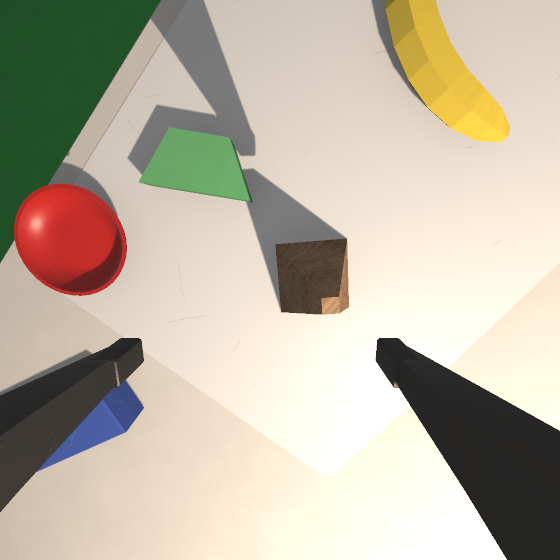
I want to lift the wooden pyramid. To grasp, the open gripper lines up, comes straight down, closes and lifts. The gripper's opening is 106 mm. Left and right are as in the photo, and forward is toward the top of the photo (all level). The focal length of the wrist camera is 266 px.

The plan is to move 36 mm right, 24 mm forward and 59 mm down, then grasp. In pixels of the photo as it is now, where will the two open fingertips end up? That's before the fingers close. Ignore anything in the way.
(239, 274) and (402, 273)

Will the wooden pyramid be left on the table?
No

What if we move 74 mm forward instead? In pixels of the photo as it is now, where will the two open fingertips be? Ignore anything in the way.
(122, 178) and (389, 177)

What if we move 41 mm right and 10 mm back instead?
(234, 370) and (463, 370)

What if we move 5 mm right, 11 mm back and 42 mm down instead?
(187, 335) and (359, 335)

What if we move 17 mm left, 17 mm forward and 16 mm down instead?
(122, 303) and (334, 303)
